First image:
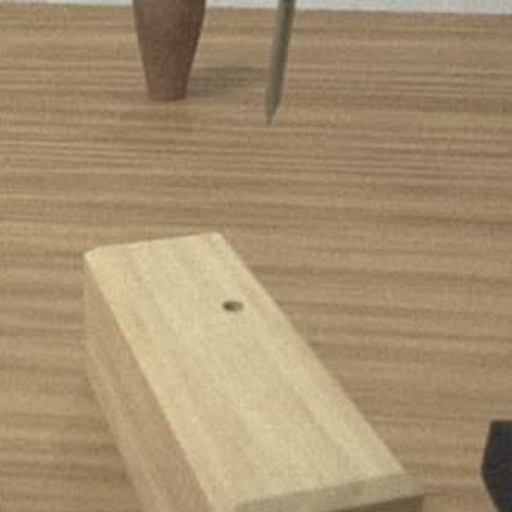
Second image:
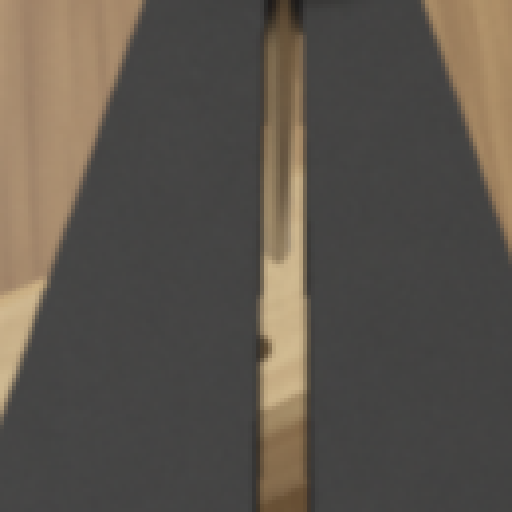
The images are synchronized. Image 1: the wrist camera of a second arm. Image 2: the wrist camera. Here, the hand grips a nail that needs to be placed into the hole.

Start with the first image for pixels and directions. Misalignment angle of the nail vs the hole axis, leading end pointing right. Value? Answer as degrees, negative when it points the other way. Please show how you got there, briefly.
Leading end at (268, 125)
10 mm back along its center line: (280, 46)
If it were straight, that would be at (275, 45)
The difference has a component of 4.5 px right
At about 8.31 px/mm, that's 4.5 / 8.31 = 0.5 mm
Its upper end leans asin(0.5 / 10) = 3° that way, so its leading end points left
So: -3

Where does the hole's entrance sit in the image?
(233, 306)

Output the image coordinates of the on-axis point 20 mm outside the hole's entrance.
(244, 174)

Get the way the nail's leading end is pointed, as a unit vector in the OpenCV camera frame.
[-0.06, 0.82, 0.58]

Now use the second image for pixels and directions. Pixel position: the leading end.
(277, 263)

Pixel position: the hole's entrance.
(255, 348)

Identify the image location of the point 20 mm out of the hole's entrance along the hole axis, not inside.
(252, 265)

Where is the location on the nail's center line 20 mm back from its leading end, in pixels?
(279, 164)

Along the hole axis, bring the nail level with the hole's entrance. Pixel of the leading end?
(278, 371)

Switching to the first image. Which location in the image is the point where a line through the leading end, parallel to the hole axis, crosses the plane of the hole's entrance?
(251, 300)
